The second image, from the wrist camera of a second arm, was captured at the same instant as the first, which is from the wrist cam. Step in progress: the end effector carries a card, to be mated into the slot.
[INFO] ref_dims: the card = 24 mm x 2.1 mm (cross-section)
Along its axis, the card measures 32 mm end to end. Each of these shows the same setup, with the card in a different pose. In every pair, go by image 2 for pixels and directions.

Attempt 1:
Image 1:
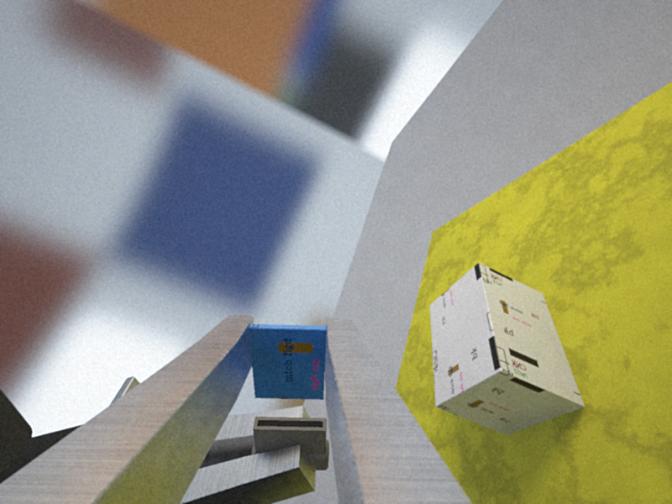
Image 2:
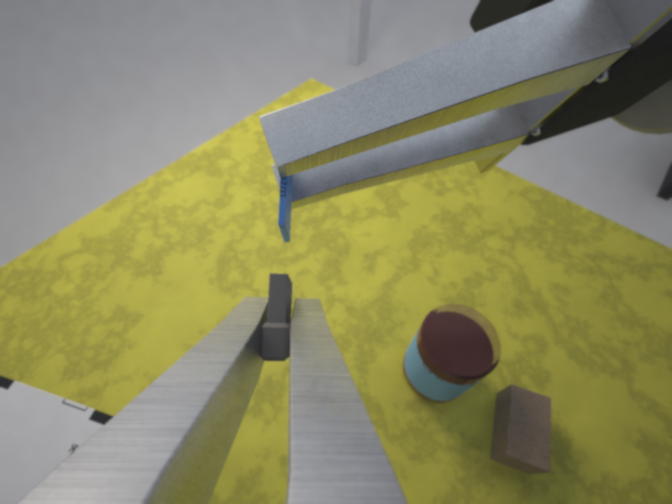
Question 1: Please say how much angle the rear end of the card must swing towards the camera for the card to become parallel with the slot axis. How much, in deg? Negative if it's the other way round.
0
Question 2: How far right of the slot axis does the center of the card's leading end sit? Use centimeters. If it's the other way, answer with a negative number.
0.00

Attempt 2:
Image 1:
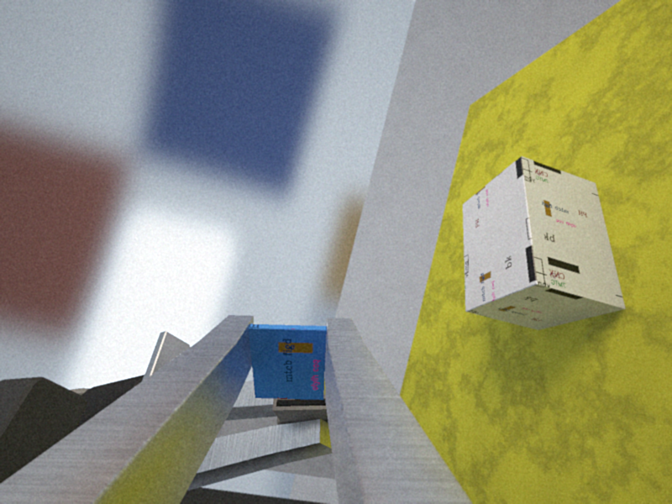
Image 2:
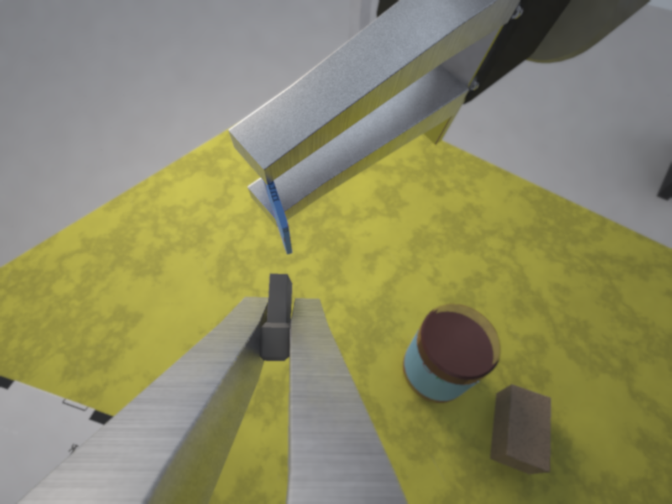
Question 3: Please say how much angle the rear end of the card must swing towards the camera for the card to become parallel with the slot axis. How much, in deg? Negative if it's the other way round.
9
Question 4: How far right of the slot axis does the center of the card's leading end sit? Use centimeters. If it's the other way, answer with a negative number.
0.12

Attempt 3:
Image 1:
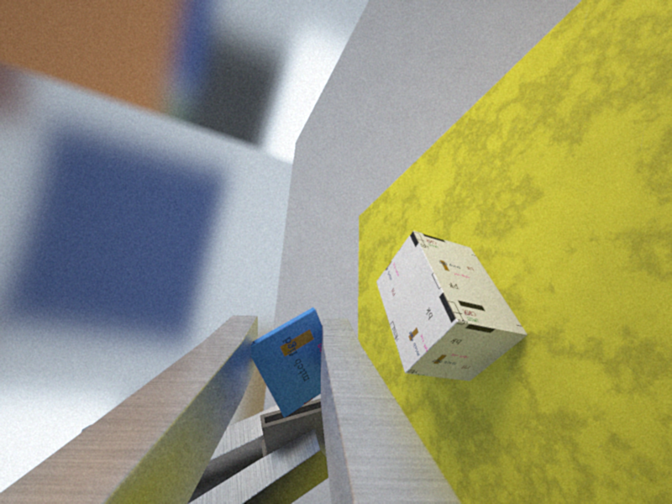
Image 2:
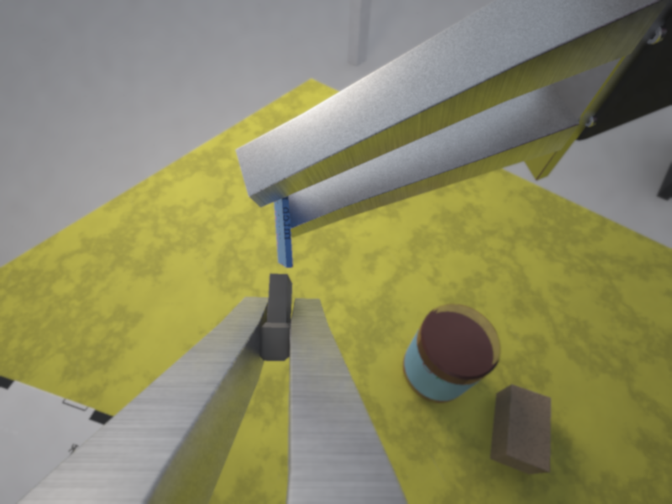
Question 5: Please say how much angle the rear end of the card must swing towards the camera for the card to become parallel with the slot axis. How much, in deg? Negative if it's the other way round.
-13
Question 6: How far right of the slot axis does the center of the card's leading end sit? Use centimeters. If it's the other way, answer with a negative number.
0.06

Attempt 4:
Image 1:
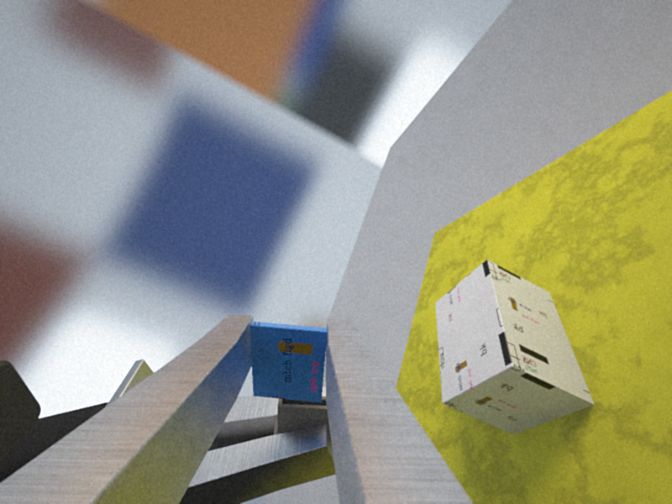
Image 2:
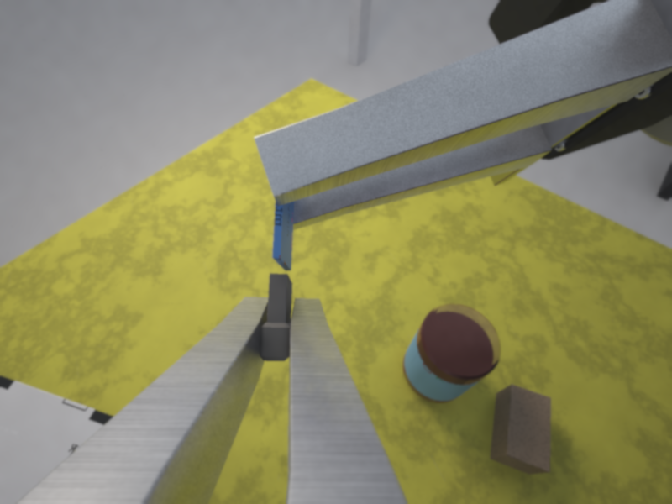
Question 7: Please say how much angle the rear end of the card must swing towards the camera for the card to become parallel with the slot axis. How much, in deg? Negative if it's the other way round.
0
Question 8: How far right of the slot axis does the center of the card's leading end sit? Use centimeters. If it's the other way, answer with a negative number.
-0.01

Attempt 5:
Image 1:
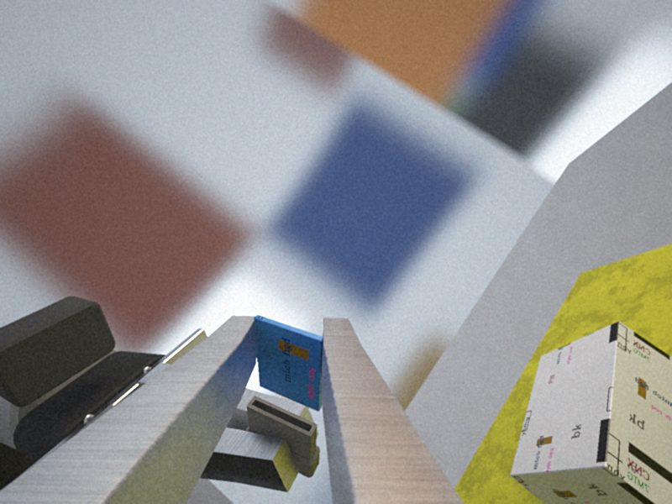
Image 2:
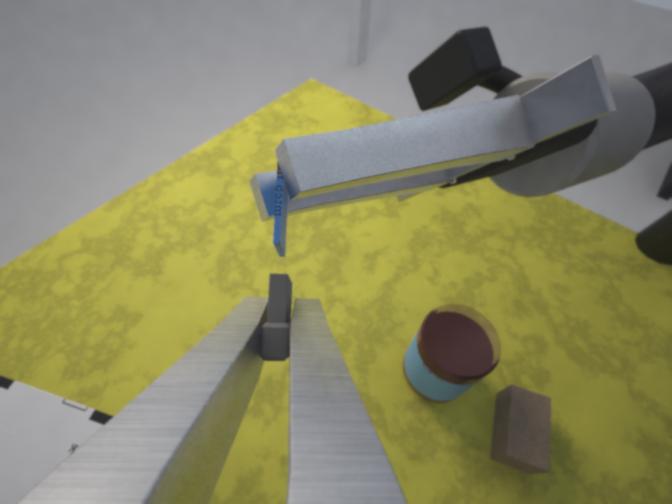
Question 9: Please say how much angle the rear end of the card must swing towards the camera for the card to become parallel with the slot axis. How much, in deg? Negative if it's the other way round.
-1
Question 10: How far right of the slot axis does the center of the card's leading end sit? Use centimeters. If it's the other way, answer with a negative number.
-0.13

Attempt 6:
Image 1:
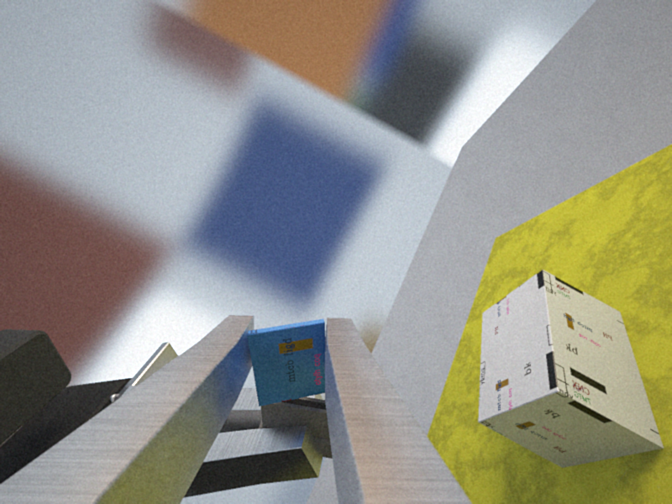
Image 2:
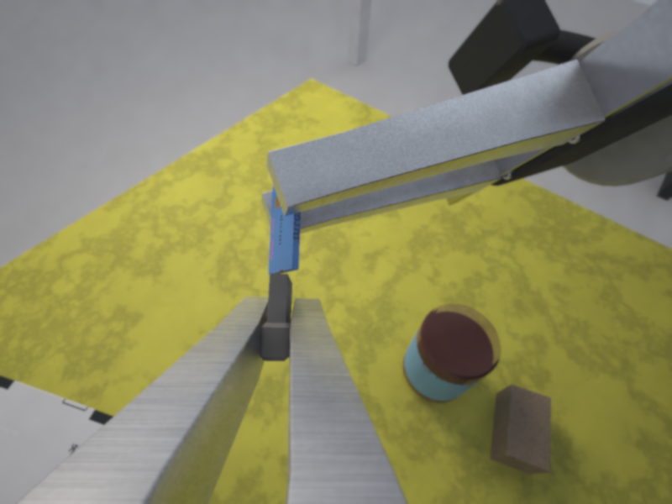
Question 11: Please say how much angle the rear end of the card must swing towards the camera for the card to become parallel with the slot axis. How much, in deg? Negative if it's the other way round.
-3
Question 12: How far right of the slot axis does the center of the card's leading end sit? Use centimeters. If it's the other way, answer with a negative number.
-0.02
